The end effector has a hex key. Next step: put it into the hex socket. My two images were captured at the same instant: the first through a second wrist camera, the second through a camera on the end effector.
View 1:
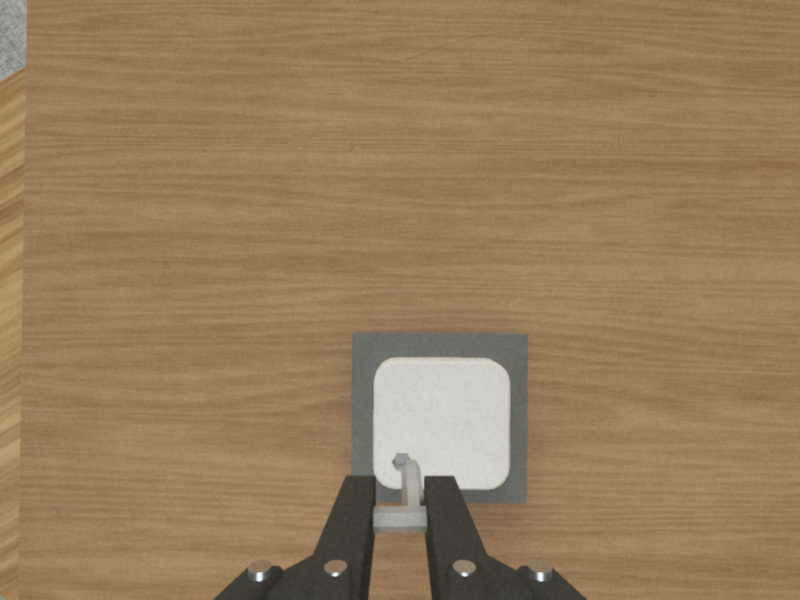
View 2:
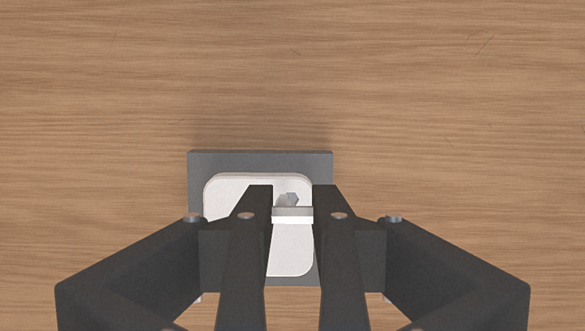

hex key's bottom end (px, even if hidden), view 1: (410, 466)
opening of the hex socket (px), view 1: (402, 462)
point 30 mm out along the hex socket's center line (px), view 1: (402, 496)
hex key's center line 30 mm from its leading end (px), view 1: (413, 511)
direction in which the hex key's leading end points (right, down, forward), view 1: [-0.01, -0.09, 1.00]
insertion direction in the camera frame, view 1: [0.00, 0.00, 1.00]
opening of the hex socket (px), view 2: (290, 199)
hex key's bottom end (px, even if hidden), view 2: (283, 200)
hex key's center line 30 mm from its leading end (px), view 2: (281, 212)
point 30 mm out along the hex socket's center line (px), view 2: (290, 217)
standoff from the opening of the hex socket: 3.6 mm
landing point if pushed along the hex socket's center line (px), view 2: (284, 198)
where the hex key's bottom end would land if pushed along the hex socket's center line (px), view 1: (410, 463)

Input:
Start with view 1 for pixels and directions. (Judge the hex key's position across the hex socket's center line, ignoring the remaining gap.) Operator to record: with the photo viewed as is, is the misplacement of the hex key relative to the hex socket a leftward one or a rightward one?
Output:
Rightward

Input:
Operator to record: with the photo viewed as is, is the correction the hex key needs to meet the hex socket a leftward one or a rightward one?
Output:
Leftward

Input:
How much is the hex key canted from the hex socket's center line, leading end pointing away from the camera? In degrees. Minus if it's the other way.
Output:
-5

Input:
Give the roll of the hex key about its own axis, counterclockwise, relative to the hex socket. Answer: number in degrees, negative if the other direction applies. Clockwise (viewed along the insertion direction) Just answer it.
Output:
0
